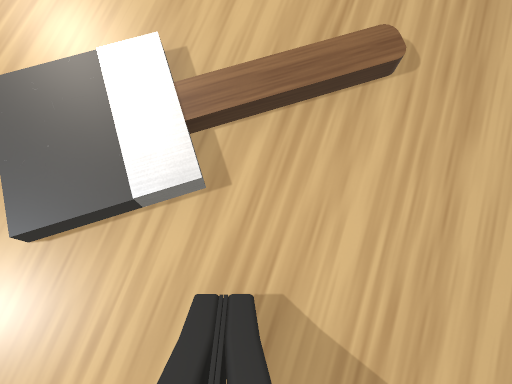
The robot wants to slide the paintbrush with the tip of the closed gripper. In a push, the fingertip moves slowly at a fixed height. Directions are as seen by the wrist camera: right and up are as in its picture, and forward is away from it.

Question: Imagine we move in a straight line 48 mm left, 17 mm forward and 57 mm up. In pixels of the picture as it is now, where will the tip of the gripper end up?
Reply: (106, 155)

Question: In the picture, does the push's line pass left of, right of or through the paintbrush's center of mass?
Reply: Left of it

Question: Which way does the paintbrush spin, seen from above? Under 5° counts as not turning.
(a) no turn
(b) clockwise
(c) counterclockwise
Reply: b
